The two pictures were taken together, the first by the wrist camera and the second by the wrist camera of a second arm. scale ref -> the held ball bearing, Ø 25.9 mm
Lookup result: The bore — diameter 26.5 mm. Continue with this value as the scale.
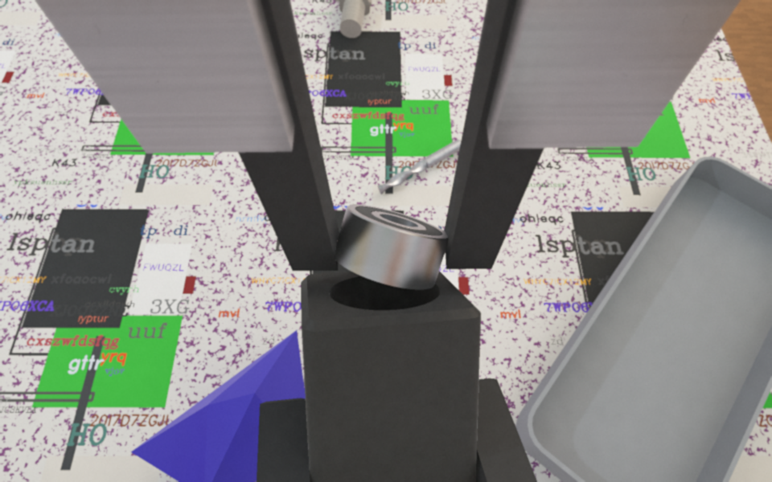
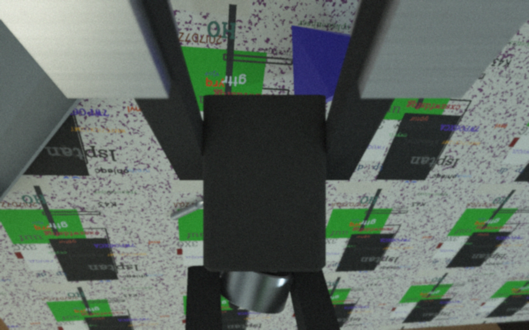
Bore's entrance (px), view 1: [384, 290]
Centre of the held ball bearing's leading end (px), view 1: [384, 268]
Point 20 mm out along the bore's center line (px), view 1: [383, 207]
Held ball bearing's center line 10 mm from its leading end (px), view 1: [396, 229]
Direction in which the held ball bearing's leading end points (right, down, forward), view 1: [-0.28, 0.94, 0.20]
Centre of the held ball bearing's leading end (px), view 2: [260, 264]
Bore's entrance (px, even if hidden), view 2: [263, 257]
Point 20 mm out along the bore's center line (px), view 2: [263, 313]
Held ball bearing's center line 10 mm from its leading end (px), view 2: [252, 290]
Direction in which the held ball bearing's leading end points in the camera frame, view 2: [0.29, -0.96, 0.04]
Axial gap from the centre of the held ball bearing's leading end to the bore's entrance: 4 mm
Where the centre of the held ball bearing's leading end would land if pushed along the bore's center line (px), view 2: [260, 253]
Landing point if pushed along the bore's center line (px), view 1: [384, 283]

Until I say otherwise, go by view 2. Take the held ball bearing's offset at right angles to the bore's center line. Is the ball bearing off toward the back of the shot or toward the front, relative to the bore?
Toward the back

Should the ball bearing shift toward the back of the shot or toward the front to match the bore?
Toward the front

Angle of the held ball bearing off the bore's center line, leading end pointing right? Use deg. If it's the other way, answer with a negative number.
+17

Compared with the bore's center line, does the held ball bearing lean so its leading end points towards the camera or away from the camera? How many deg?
Away, 2 deg
